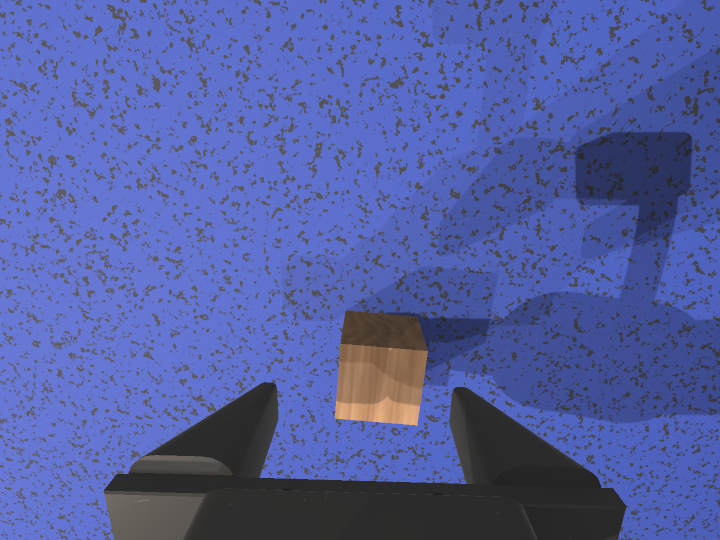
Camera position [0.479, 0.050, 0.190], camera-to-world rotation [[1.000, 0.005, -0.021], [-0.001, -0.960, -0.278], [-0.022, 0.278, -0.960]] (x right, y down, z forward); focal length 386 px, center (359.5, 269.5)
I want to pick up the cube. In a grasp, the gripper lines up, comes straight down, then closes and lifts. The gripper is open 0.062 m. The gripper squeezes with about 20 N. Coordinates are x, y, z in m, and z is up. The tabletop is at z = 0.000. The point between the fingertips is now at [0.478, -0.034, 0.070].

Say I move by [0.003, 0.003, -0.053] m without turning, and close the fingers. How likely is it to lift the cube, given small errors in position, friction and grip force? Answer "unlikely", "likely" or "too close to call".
likely

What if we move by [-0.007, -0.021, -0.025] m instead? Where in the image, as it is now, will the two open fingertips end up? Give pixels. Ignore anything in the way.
[278, 409] and [419, 412]

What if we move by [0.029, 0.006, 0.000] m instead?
[358, 388] and [535, 393]

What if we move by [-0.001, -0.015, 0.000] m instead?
[278, 438] and [445, 442]

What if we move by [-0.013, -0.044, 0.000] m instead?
[251, 498] and [409, 503]
